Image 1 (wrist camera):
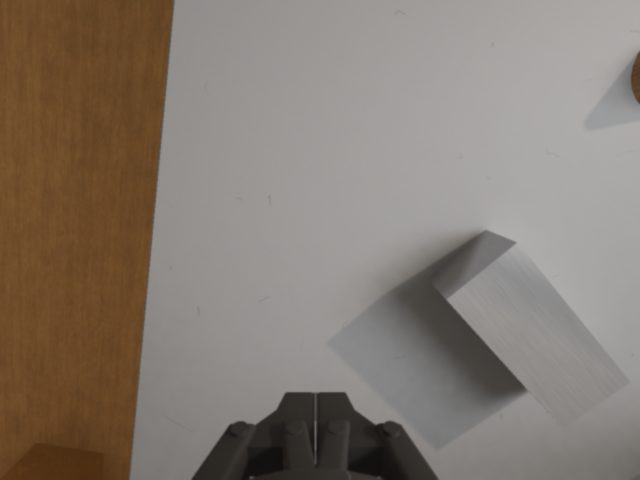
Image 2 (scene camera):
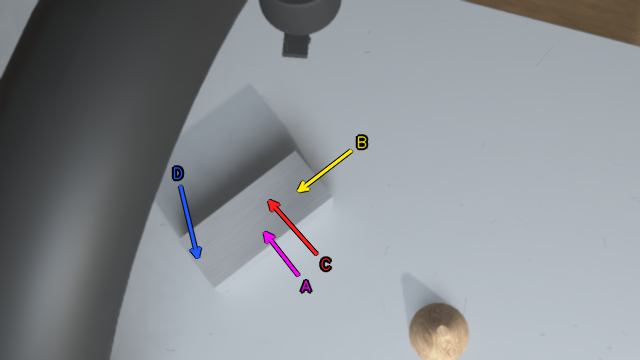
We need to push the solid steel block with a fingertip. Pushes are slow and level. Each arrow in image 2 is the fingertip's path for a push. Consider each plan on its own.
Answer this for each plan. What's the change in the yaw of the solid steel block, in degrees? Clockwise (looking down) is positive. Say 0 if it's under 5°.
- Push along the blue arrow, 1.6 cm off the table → -24
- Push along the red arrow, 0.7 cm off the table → -41
